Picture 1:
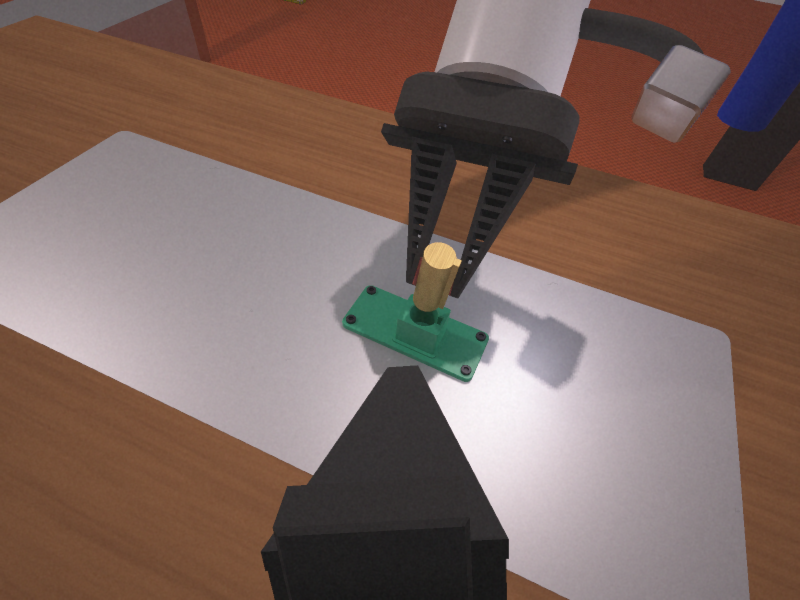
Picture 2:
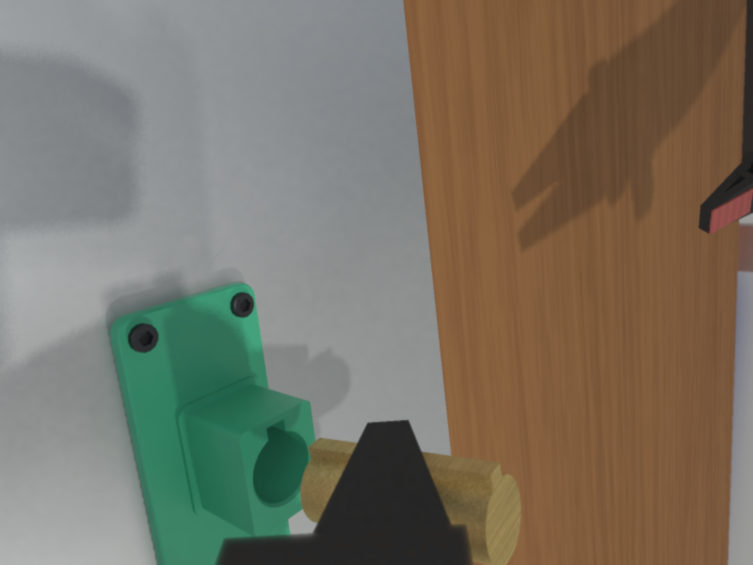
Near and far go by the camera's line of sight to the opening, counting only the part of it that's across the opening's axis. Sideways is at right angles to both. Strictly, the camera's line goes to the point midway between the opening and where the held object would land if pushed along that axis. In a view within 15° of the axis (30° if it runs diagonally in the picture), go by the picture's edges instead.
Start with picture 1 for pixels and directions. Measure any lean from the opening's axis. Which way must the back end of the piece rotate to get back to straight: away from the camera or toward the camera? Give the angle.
Away from the camera, 8°

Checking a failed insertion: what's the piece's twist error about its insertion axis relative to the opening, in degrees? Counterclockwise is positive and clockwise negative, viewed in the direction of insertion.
3°

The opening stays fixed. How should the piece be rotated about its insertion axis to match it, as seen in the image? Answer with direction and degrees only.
clockwise 3 degrees

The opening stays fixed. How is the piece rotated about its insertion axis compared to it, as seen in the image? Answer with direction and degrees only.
counterclockwise 3 degrees

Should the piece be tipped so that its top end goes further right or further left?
left

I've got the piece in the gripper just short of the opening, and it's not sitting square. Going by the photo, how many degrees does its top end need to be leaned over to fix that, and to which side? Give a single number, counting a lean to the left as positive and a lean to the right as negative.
3°
